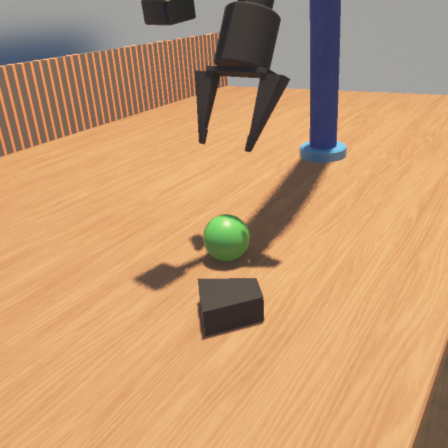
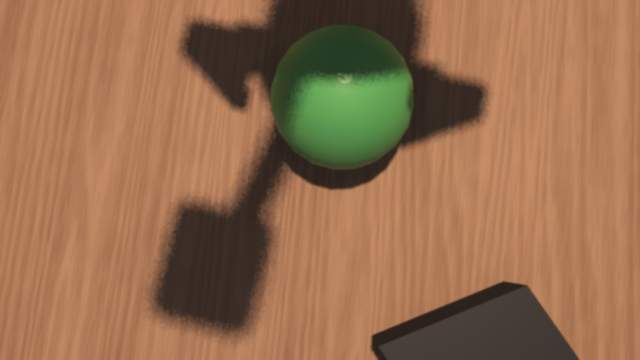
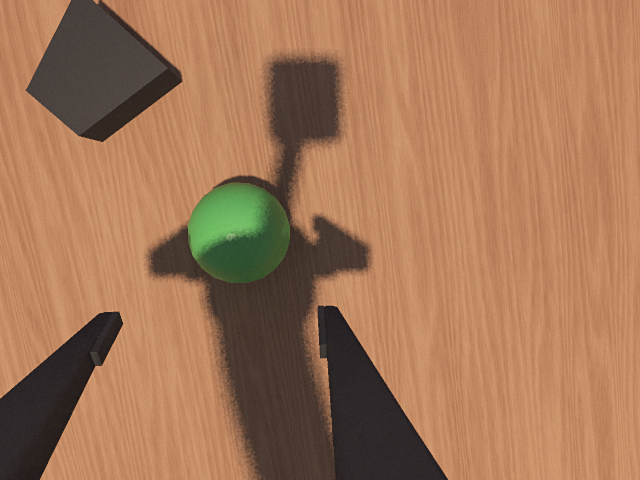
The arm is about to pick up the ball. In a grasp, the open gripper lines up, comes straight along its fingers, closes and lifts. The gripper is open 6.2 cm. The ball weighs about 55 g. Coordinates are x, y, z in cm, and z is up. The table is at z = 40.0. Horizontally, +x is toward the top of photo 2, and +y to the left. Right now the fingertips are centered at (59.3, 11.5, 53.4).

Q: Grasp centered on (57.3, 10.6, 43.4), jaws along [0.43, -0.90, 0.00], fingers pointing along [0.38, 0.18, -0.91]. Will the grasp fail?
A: No.
